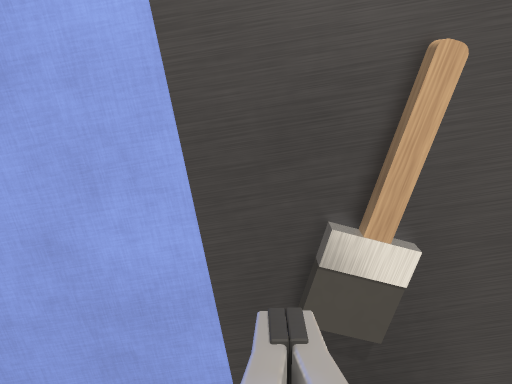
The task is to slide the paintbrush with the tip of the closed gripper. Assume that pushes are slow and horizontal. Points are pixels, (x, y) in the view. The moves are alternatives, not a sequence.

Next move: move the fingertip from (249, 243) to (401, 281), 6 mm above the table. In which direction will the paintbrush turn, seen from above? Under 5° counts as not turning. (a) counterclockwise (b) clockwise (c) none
a

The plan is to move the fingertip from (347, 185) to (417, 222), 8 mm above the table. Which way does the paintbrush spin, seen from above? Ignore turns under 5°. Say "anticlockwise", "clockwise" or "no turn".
clockwise

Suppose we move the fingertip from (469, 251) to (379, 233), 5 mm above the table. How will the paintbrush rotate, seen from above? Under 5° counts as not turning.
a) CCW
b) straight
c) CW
b

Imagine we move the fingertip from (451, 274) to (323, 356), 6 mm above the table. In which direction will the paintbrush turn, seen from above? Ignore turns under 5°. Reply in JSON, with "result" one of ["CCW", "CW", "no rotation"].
{"result": "CW"}

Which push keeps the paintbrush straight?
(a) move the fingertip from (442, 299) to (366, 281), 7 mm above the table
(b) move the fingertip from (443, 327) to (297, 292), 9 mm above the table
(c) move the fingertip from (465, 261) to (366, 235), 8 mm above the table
(c)

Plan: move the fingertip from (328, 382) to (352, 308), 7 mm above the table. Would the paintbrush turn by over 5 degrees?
No.
